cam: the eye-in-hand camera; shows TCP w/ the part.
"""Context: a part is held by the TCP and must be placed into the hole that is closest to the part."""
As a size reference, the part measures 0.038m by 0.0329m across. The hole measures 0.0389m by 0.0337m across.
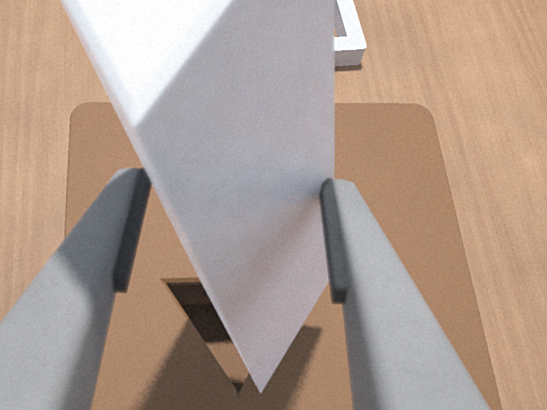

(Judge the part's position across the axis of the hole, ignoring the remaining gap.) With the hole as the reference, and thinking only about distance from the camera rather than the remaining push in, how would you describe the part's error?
Closer to the camera than the target

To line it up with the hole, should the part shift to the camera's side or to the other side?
the other side

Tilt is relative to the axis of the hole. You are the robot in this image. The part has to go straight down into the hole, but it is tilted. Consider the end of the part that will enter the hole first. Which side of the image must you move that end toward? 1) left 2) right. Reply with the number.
1

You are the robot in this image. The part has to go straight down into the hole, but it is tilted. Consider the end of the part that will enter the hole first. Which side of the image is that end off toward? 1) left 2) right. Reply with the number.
2

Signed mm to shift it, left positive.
7.7 mm

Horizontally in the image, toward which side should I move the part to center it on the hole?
The left.

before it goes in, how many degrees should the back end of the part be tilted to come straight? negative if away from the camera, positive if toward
-7°

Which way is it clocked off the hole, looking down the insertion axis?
Clockwise

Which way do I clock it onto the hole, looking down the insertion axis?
Counterclockwise

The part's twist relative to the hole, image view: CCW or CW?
CW
